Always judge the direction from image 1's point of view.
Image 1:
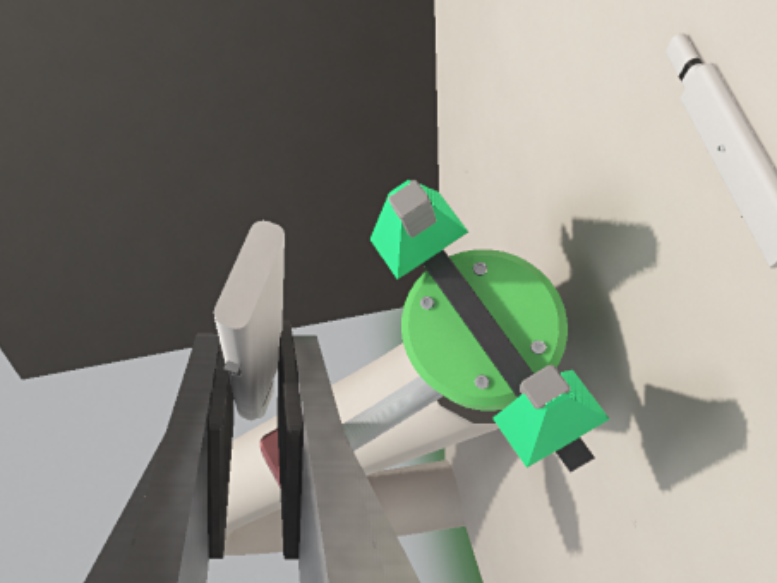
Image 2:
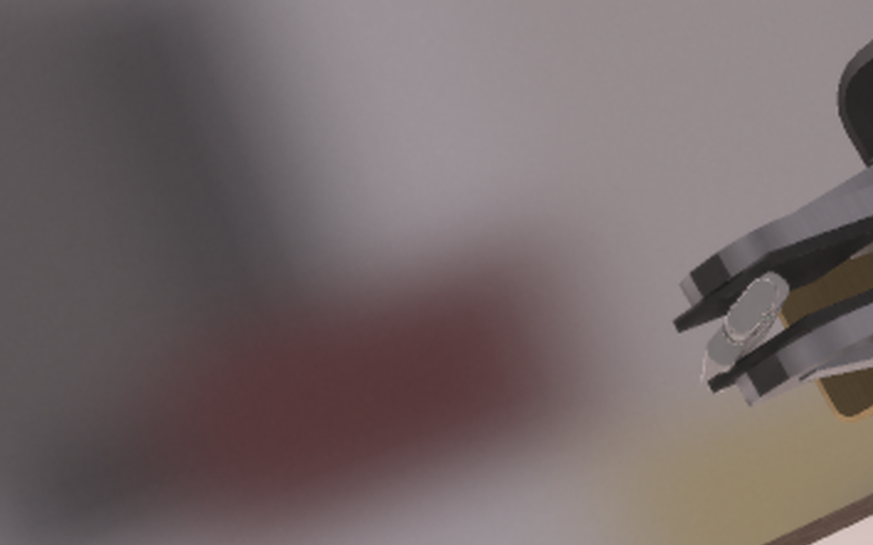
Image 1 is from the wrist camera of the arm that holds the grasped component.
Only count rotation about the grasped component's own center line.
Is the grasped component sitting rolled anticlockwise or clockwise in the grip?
Clockwise

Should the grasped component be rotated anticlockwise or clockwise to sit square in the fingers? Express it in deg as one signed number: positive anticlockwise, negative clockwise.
21
